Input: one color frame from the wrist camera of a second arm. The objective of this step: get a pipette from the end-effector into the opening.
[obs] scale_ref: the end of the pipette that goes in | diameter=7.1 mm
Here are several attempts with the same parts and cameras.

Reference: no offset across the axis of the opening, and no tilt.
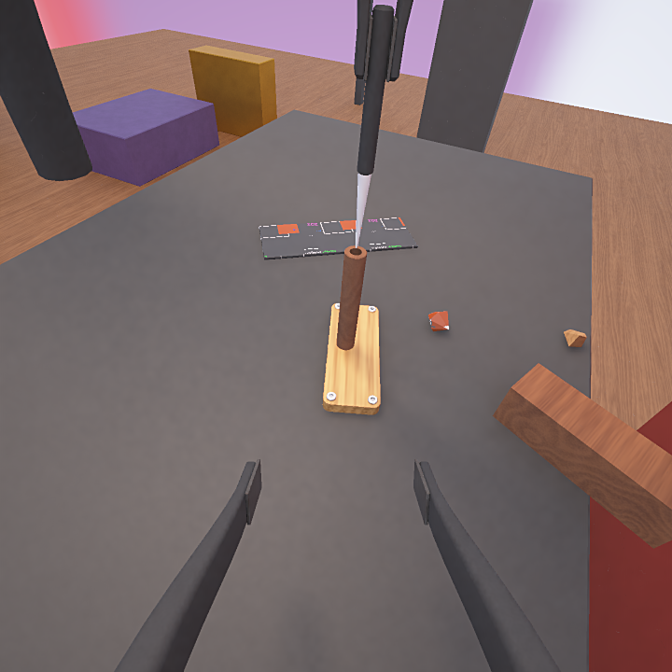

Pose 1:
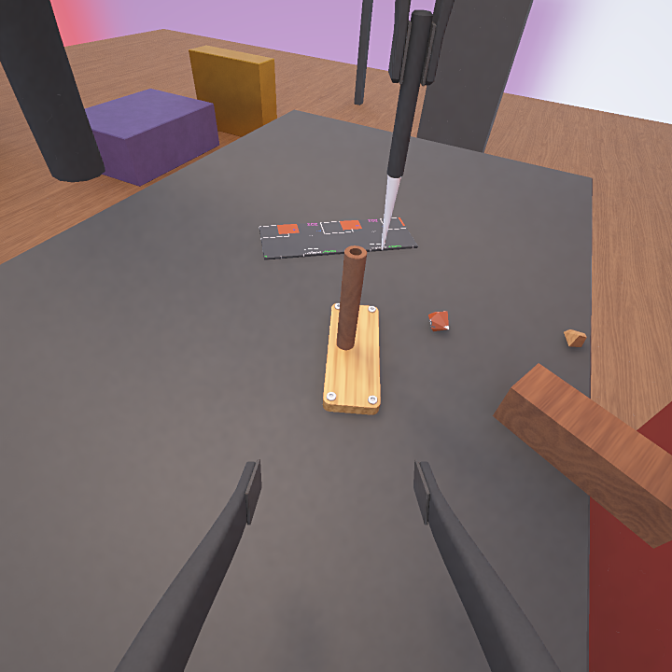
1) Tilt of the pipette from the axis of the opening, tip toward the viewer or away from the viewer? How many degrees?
0.0°

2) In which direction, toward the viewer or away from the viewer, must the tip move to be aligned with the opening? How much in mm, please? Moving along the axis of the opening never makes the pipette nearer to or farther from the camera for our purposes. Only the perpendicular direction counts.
2.5 mm toward

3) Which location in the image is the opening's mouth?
(355, 251)

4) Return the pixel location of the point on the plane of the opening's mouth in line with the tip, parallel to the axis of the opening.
(381, 252)

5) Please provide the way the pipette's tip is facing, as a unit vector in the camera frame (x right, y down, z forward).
[-0.06, 0.69, 0.72]

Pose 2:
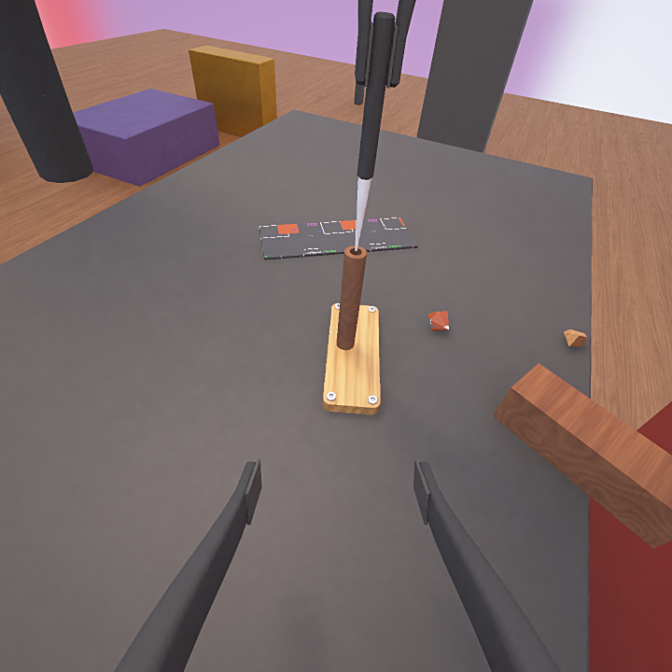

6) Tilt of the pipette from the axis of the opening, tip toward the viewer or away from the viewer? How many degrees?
0.1° away

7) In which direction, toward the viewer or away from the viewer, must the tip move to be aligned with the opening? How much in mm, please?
0.0 mm

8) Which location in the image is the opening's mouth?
(355, 251)

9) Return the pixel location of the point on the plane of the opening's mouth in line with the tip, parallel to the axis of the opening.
(355, 251)

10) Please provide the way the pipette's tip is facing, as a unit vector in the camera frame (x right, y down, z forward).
[-0.07, 0.69, 0.72]

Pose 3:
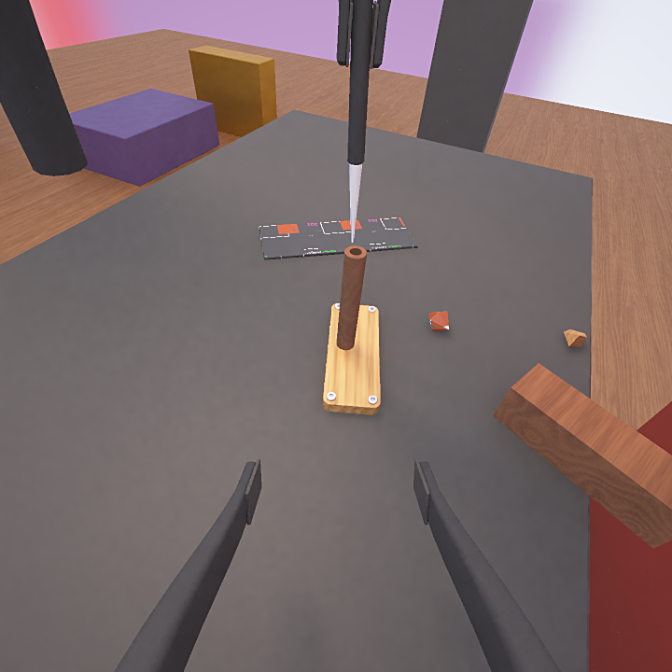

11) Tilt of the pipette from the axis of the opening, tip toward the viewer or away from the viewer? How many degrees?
3.5° toward

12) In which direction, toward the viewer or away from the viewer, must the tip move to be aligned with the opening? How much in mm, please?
0.4 mm away

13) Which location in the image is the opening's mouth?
(355, 251)

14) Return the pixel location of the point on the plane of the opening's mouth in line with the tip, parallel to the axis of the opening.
(351, 251)

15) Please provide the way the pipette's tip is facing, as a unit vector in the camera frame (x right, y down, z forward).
[-0.01, 0.74, 0.67]

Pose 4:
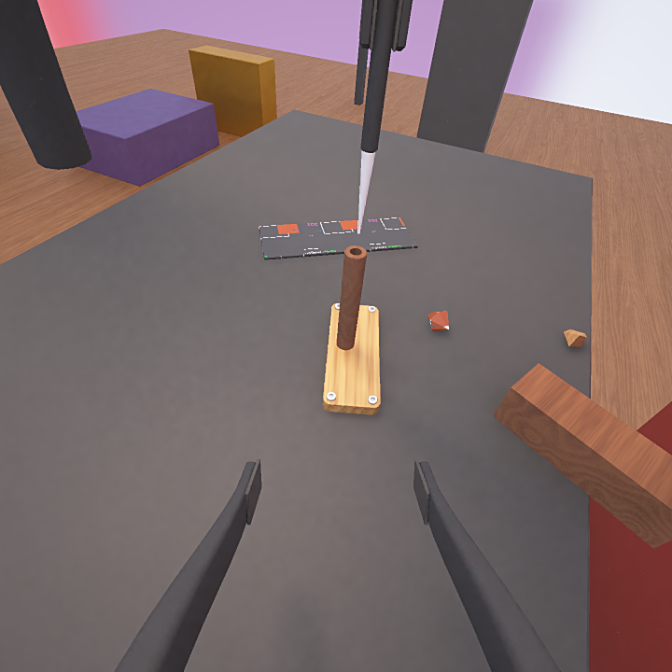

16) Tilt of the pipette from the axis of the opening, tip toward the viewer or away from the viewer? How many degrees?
4.1° toward

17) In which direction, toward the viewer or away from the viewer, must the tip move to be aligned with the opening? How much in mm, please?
1.5 mm away

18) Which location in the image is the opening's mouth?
(355, 251)

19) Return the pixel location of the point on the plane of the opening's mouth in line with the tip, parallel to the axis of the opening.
(356, 253)

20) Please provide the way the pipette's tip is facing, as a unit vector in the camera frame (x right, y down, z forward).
[-0.08, 0.74, 0.67]

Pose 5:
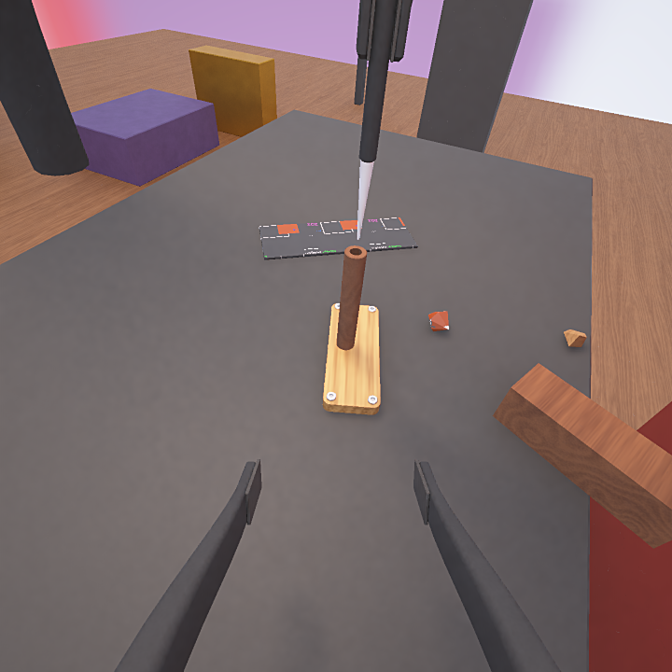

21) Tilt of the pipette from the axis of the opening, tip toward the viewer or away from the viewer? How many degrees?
0.0°

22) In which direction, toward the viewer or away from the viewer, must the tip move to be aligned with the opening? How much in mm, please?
3.3 mm away

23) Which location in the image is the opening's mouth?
(355, 251)

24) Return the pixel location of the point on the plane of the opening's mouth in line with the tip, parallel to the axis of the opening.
(356, 254)

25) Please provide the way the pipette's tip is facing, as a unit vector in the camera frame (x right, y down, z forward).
[-0.06, 0.69, 0.72]

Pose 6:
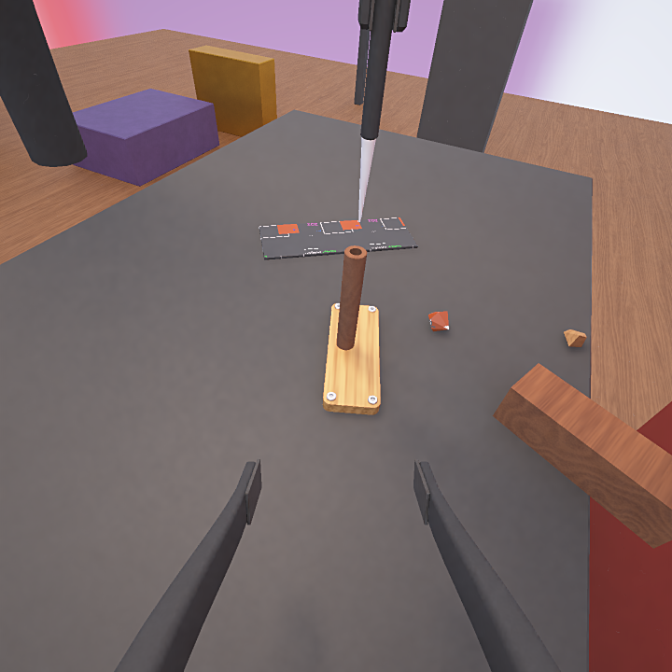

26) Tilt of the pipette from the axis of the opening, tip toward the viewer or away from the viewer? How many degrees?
0.0°

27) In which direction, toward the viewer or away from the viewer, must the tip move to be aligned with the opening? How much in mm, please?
0.0 mm

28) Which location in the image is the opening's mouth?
(355, 251)

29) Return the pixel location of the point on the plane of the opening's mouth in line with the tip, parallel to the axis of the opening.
(355, 251)

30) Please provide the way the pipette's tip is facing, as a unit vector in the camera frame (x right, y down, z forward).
[-0.06, 0.69, 0.72]

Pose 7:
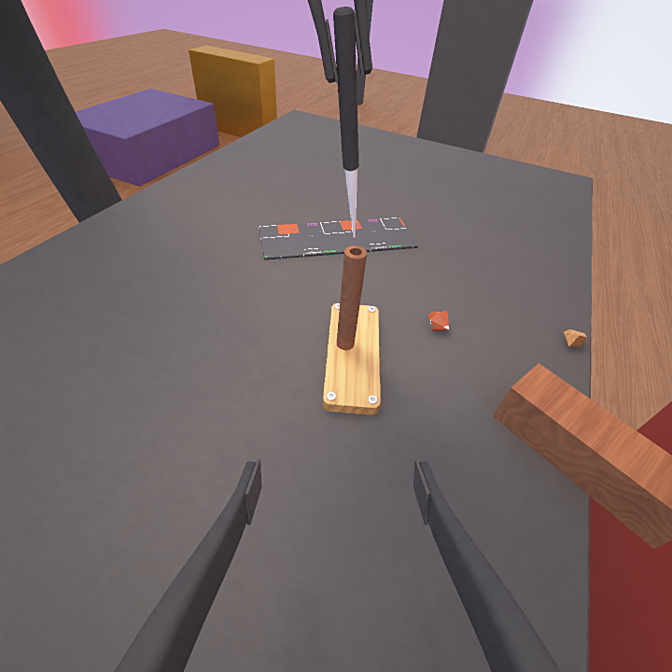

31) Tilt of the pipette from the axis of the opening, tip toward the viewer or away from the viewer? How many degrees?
6.4° away

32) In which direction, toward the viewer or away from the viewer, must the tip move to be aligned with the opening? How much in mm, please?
12.2 mm toward

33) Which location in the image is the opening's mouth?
(355, 251)

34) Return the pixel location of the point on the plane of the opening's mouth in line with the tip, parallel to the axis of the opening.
(353, 240)

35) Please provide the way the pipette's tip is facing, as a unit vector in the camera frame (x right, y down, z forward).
[0.07, 0.62, 0.78]
